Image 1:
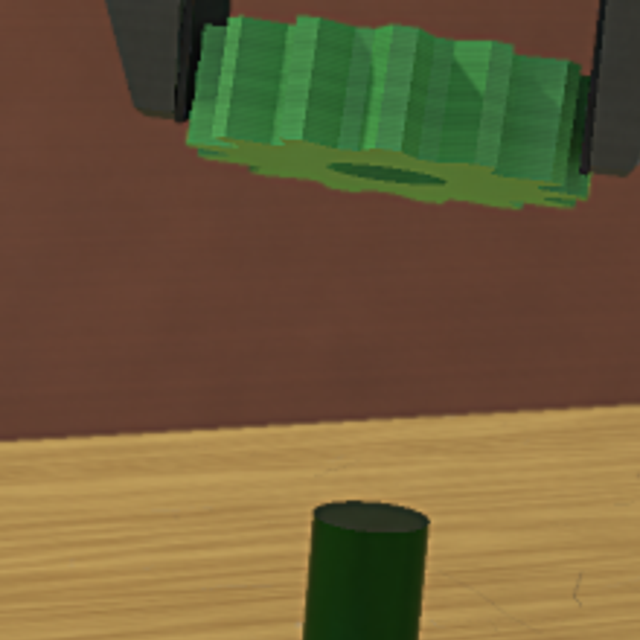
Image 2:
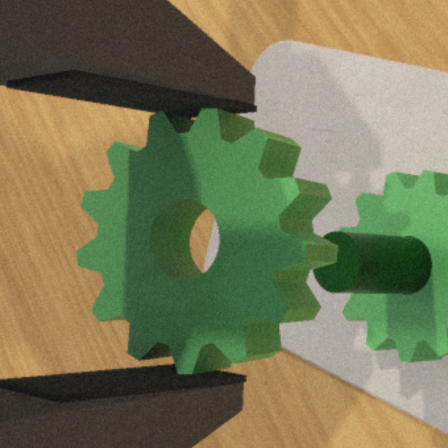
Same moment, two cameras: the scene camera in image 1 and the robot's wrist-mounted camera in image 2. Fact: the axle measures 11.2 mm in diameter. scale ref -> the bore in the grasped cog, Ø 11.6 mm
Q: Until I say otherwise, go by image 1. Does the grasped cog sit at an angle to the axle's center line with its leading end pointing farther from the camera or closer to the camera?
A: closer
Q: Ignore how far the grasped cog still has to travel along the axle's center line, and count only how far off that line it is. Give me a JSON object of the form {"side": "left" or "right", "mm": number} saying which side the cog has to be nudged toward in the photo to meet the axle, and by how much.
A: {"side": "right", "mm": 1.5}
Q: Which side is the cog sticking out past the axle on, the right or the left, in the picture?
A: left
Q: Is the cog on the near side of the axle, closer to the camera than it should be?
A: No
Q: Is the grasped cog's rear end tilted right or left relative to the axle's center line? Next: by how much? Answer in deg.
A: right, 3°
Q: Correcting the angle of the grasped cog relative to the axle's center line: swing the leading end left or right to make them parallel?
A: right
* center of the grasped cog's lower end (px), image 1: (386, 174)
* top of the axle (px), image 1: (371, 516)
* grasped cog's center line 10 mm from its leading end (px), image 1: (401, 68)
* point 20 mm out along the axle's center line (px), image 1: (389, 311)
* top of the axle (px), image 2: (335, 262)
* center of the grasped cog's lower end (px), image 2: (222, 242)
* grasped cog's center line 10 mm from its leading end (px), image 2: (188, 239)
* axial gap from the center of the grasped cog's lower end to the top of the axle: 32.2 mm
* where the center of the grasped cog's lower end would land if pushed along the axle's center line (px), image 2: (353, 249)
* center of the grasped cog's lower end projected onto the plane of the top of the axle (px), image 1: (356, 503)
